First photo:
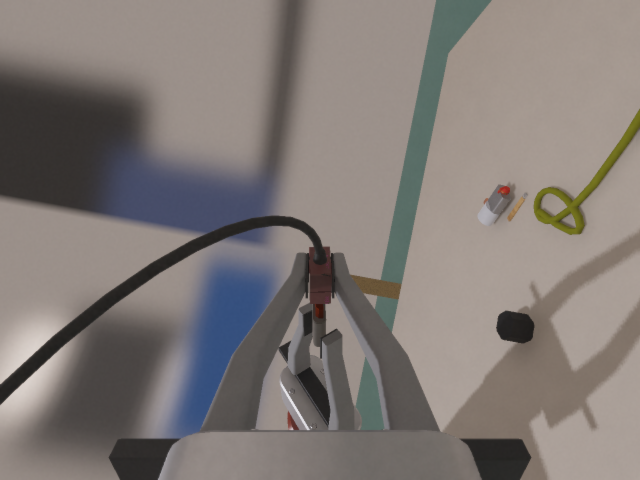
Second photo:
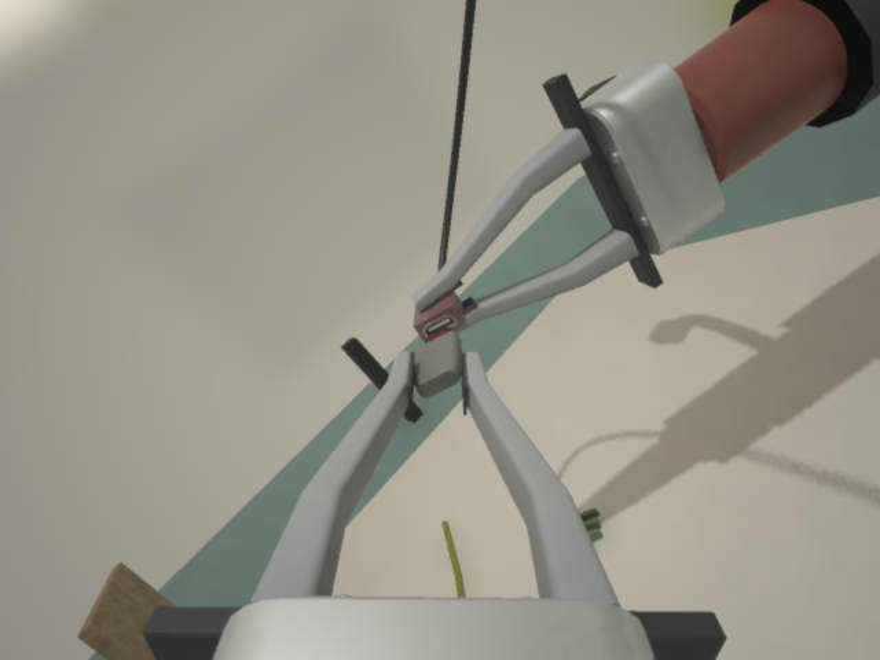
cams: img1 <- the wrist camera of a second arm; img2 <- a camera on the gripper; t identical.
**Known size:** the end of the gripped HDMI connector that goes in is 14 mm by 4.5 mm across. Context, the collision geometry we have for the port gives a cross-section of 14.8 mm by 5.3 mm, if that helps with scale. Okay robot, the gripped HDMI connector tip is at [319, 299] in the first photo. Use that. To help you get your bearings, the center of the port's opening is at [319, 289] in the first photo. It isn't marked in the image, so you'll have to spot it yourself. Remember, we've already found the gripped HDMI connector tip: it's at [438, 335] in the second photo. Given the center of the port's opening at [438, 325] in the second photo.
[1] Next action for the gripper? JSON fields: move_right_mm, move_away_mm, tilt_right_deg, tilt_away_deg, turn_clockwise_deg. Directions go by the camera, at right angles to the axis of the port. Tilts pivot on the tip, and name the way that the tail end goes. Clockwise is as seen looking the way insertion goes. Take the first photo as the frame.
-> {"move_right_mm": 0.2, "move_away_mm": 0.0, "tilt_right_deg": 0, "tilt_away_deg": 0, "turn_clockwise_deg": 0}
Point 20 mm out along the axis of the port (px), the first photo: [319, 310]
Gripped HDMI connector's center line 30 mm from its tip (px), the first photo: [318, 328]
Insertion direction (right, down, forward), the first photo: [0.01, -0.74, -0.67]
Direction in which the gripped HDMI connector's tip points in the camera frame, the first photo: [0.01, -0.74, -0.67]
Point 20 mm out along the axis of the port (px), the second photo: [438, 347]
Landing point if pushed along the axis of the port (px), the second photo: [438, 325]
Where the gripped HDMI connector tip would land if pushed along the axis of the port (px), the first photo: [319, 289]
